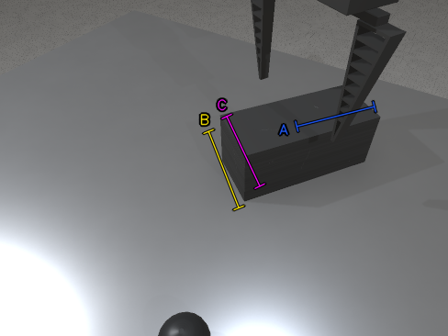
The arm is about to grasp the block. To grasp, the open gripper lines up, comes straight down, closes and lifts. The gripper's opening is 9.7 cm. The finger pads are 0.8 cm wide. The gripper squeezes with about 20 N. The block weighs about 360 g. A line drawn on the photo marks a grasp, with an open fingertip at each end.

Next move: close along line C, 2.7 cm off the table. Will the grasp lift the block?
Yes.
